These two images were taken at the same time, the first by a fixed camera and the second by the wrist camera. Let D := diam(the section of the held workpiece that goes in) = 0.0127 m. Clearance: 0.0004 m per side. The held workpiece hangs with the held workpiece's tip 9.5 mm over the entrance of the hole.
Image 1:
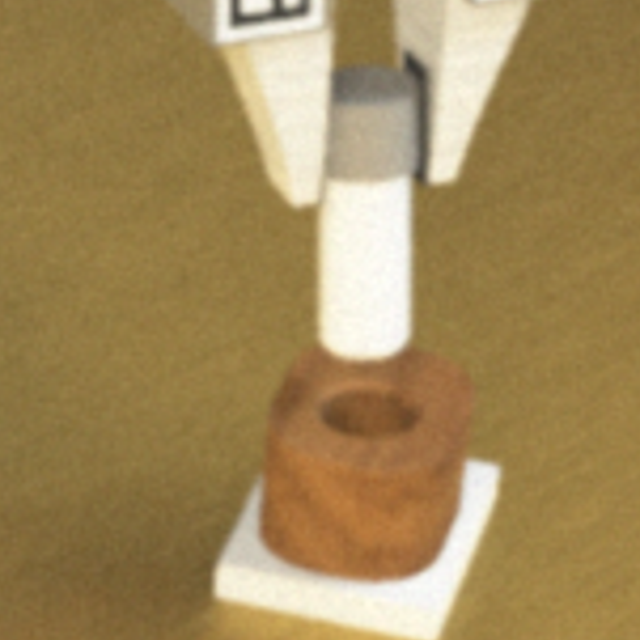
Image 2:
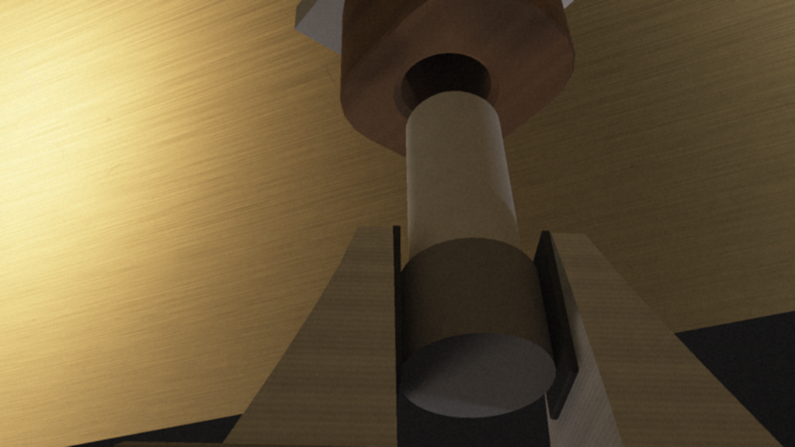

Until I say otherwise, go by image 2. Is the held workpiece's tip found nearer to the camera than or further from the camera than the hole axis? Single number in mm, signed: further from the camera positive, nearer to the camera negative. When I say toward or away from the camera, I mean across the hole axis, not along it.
-3.2
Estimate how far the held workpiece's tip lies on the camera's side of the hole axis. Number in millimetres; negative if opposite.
3.2
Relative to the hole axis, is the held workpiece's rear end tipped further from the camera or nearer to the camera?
nearer
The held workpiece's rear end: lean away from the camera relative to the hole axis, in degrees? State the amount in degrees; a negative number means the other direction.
-9
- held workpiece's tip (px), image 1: (364, 342)
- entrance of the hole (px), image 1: (367, 408)
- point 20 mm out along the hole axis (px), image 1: (379, 292)
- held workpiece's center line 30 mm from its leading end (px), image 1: (364, 149)
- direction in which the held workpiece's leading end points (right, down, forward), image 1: [0.06, 0.84, 0.55]
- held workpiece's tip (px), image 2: (452, 125)
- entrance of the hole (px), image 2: (446, 93)
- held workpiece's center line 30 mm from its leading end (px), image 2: (469, 300)
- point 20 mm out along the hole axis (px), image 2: (456, 201)
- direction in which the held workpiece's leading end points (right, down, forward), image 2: [-0.01, -0.72, 0.70]
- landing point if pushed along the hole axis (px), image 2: (447, 77)
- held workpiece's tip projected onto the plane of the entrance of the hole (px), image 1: (358, 397)
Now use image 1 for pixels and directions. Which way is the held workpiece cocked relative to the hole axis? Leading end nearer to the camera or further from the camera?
nearer
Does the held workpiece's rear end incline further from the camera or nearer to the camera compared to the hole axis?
further
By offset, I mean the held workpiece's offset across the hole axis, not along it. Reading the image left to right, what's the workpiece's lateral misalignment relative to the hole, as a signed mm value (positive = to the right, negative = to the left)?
-1.5 mm
